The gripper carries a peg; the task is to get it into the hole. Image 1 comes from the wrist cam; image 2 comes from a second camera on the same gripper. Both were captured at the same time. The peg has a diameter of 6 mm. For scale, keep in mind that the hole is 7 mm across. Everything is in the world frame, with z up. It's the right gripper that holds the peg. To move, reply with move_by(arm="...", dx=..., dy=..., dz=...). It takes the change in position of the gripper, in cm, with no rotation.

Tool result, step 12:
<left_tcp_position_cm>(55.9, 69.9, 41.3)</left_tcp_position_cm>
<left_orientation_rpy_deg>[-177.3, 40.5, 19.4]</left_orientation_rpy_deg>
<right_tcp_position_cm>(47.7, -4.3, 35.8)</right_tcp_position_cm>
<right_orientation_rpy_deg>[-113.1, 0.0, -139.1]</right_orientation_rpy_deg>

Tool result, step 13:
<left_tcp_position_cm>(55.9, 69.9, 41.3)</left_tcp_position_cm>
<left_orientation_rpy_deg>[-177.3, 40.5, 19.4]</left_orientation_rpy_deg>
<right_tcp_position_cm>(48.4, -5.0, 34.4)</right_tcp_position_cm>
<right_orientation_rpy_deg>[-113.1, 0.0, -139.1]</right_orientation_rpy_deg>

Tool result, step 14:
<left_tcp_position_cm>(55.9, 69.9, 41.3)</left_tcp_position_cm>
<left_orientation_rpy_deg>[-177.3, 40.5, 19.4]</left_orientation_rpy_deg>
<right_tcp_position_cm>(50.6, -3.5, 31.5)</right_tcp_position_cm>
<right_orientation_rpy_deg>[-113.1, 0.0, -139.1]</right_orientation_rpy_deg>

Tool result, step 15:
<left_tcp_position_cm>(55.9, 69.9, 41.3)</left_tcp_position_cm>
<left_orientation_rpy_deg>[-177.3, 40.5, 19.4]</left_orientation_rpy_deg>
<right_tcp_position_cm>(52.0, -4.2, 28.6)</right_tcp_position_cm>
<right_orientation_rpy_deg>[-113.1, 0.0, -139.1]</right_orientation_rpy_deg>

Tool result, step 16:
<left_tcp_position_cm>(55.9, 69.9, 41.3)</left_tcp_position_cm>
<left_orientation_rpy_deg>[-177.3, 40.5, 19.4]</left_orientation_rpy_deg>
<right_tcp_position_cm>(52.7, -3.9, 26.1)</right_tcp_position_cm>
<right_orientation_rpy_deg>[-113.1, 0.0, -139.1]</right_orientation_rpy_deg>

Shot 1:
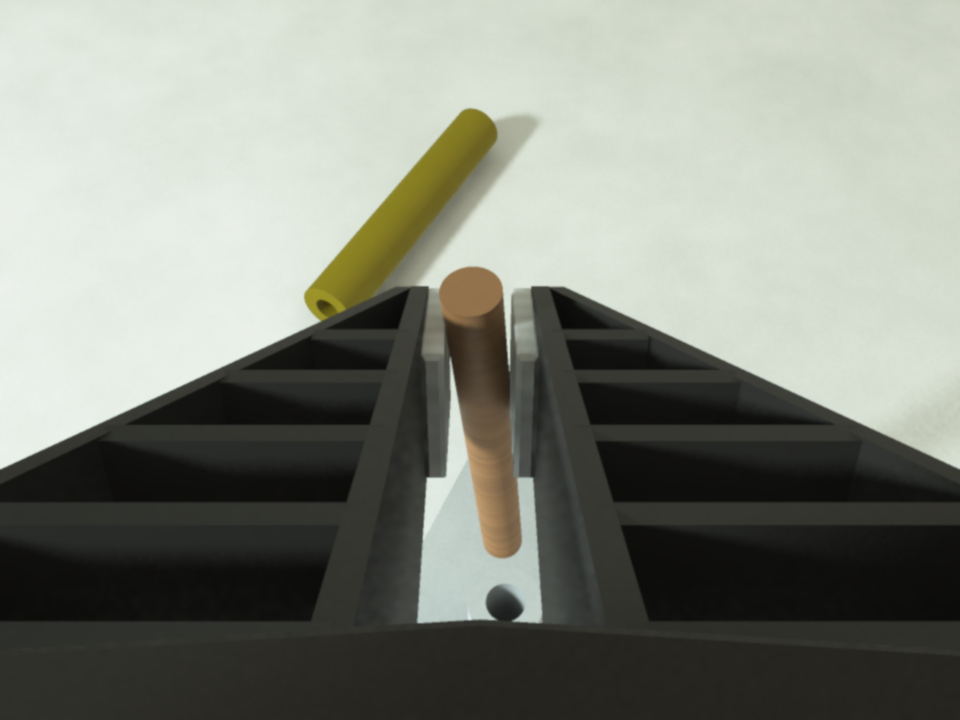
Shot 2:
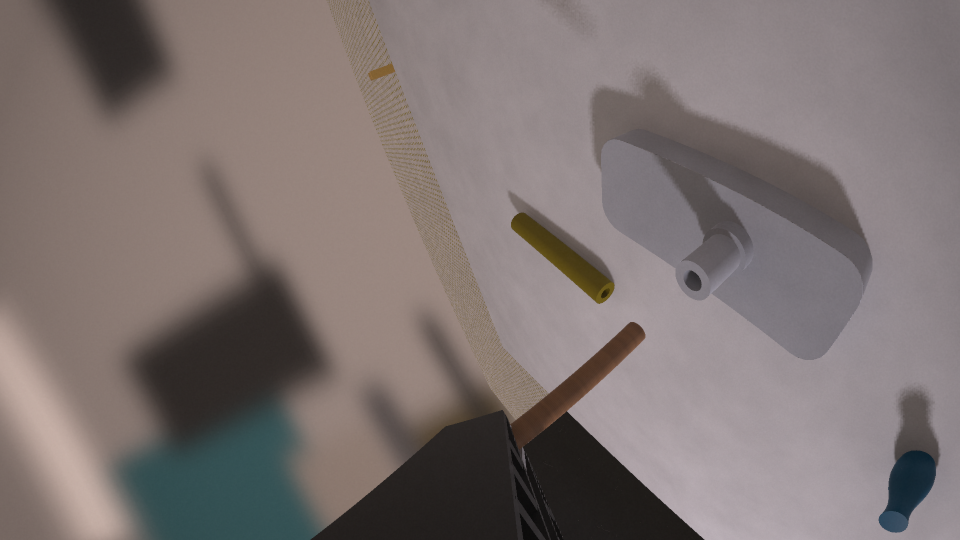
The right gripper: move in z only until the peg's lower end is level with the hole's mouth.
move_by(arm="right", dx=0.0, dy=0.0, dz=-2.5)
